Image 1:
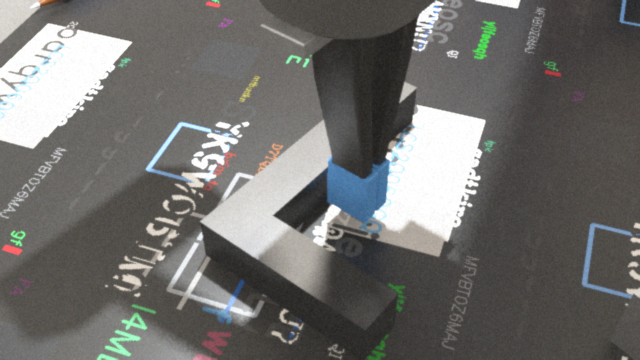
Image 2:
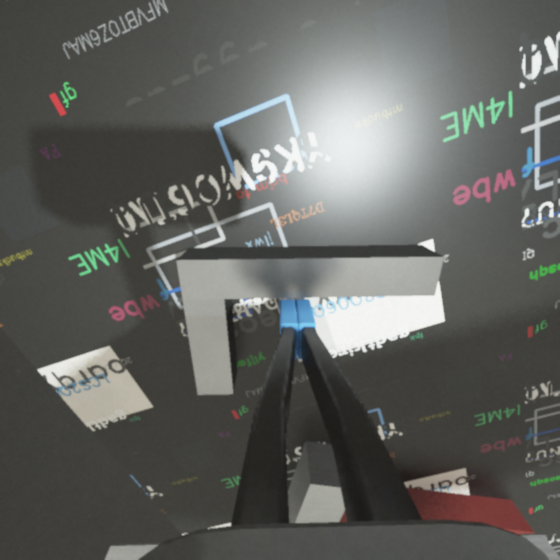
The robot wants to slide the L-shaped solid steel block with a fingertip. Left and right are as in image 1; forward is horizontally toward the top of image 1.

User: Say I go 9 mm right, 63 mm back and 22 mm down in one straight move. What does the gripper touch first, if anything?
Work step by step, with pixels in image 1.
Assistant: Path of the gripper's tip: (356, 201) to (382, 353)
Height above the table: 10 mm to -11 mm
After 33 mm, a finger hits the table at (351, 260).
Answer: The table
